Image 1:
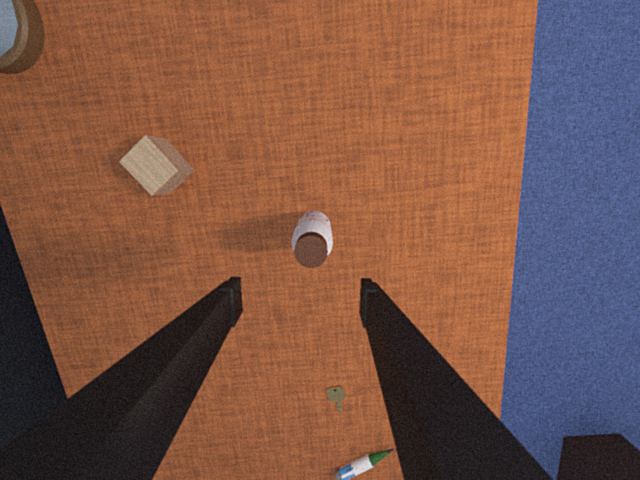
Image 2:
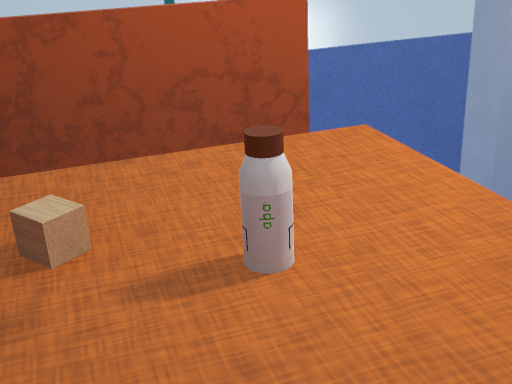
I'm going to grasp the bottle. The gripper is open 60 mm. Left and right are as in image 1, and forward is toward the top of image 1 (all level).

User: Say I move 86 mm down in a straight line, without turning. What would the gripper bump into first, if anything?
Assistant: Nothing
